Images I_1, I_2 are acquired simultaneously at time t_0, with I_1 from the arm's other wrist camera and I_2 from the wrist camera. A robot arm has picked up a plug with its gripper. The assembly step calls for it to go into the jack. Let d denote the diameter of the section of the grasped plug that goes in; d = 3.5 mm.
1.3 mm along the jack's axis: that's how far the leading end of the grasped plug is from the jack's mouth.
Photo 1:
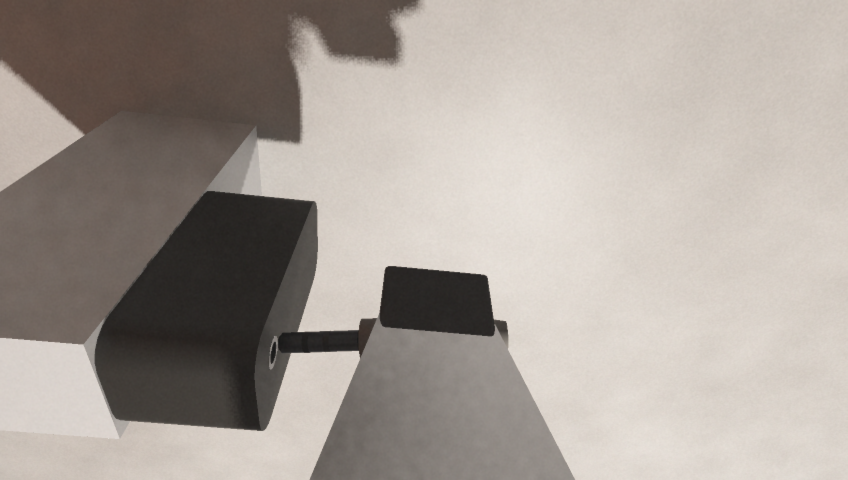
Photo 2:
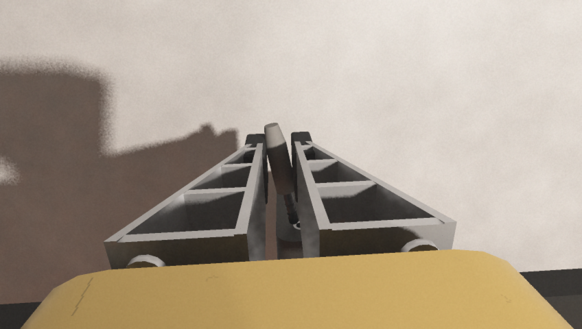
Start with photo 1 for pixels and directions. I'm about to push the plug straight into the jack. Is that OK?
No. Swing the plug's rear end 6° toward the bottom of the picture and 7° to the far side, pivoting on its leading end. Shift the plug 0.0017 m toward the bottom of the picture and 0.0019 m to the far side. Then push it straight in.
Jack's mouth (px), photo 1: (273, 352)
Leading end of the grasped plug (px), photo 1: (280, 343)
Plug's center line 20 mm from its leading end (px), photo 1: (397, 339)
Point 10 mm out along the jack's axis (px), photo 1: (331, 357)
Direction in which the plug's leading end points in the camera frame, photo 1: [-1.00, 0.04, 0.04]
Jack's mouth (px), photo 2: (301, 225)
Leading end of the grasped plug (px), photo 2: (294, 222)
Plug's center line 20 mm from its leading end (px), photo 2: (282, 174)
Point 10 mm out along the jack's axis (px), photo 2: (300, 201)
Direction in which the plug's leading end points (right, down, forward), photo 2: [0.20, 0.90, 0.39]
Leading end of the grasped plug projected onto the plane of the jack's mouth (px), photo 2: (294, 225)
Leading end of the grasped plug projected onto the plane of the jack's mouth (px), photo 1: (272, 342)
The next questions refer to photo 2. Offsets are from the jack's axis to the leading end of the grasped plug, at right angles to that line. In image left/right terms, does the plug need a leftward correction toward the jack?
No
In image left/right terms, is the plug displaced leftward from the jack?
Yes
